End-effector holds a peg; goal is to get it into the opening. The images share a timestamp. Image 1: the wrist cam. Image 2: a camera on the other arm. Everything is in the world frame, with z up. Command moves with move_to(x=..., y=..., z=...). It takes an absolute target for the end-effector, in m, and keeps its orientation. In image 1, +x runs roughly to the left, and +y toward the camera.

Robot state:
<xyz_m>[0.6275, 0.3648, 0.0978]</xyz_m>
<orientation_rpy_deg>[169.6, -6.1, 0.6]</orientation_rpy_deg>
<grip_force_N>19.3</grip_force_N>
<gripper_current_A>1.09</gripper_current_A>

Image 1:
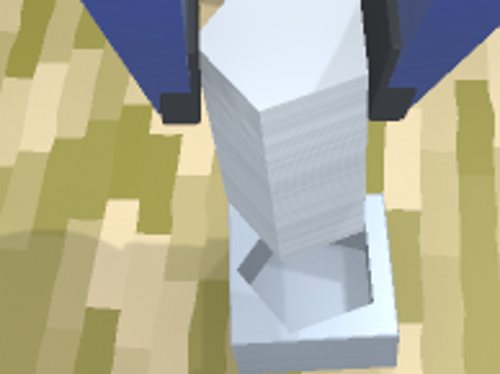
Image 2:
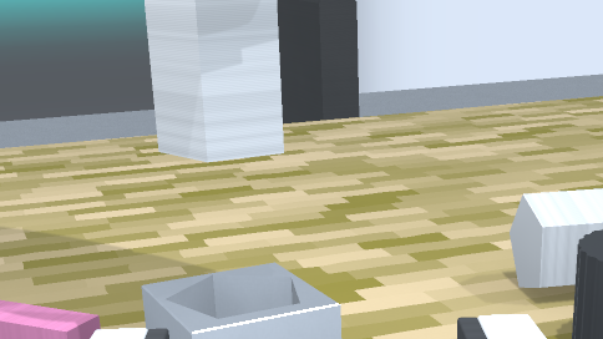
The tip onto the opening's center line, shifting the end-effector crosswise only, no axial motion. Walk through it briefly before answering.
Now at [0.6275, 0.3648, 0.0978]
Move by [-0.0005, 0.0000, 0.0000]
x: 0.6275 - 0.0005 = 0.6270
y: 0.3648 + 0.0000 = 0.3648
z: 0.0978 + 0.0000 = 0.0978
=> move_to(x=0.6270, y=0.3648, z=0.0978)
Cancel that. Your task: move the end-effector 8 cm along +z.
move_to(x=0.6275, y=0.3648, z=0.1778)
